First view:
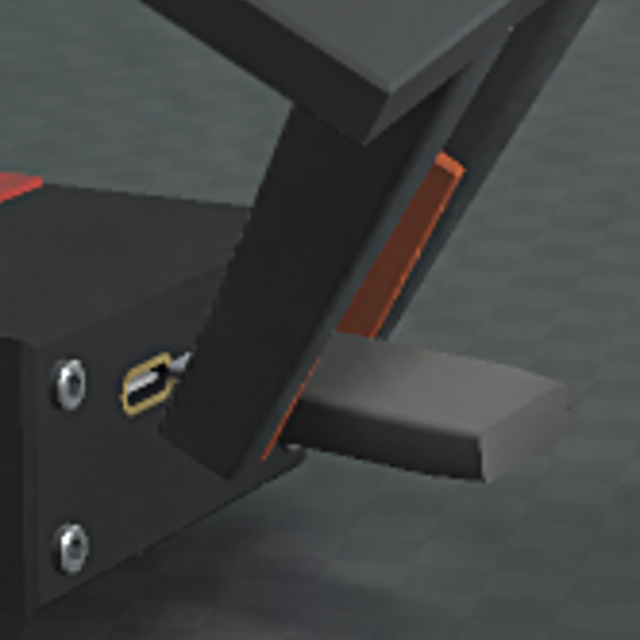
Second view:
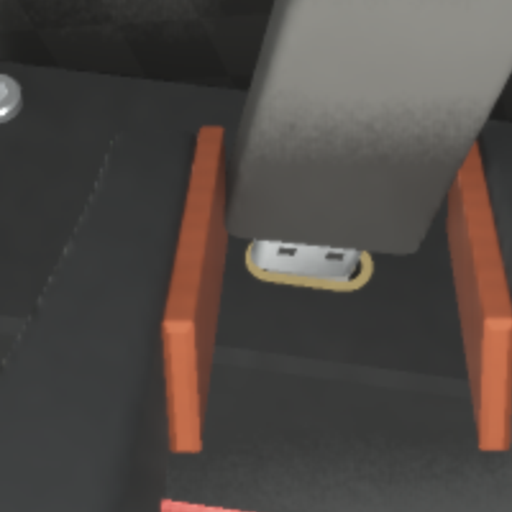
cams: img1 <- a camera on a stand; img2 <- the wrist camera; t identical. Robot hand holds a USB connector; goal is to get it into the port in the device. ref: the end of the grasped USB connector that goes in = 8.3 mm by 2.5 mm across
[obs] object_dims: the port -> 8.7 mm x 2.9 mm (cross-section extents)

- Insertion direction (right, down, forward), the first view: [-0.86, -0.14, 0.48]
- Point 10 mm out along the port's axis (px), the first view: [240, 396]
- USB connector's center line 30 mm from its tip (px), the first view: [445, 415]
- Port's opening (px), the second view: [308, 261]
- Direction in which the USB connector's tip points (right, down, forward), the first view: [-0.73, -0.20, 0.65]
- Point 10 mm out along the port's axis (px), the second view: [306, 193]
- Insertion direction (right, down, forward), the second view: [0.02, 0.59, 0.81]

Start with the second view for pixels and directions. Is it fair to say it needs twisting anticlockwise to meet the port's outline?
No

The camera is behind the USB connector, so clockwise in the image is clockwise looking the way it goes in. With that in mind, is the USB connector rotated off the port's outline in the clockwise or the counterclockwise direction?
It's rotated off in the counterclockwise direction.
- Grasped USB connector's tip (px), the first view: [193, 361]

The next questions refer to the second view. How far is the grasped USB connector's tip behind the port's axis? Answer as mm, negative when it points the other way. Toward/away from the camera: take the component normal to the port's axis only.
-3

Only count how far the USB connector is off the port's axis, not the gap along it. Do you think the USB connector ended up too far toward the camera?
Yes
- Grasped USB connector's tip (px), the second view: [302, 260]
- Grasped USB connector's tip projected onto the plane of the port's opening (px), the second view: [304, 293]
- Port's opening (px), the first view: [147, 384]
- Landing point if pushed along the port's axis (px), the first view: [147, 355]

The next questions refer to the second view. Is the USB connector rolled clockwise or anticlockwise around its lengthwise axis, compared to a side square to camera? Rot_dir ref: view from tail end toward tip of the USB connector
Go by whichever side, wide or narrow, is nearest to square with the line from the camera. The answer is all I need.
Anticlockwise

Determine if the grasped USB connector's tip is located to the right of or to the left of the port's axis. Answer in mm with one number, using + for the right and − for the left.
-1

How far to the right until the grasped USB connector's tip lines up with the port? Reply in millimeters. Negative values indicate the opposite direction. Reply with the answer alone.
1

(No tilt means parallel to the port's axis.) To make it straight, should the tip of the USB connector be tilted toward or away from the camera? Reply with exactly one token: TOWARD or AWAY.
TOWARD

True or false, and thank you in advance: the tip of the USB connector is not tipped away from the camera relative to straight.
False

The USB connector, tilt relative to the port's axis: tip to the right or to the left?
Left
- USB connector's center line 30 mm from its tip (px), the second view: [396, 26]
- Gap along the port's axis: 5 mm
